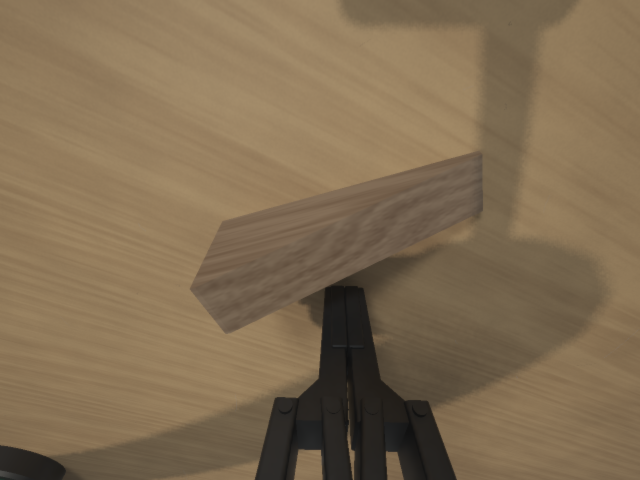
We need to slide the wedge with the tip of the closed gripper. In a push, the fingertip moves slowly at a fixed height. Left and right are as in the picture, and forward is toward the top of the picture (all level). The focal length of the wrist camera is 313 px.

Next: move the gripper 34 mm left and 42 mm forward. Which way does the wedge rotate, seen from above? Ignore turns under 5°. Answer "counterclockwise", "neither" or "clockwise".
clockwise

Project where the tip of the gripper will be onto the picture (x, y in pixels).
(262, 232)

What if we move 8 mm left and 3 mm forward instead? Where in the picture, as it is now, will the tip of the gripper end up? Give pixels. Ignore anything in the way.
(325, 299)

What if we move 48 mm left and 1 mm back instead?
(243, 304)

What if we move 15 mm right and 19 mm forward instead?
(379, 275)

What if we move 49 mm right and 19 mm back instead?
(436, 331)

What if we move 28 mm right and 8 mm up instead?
(405, 318)
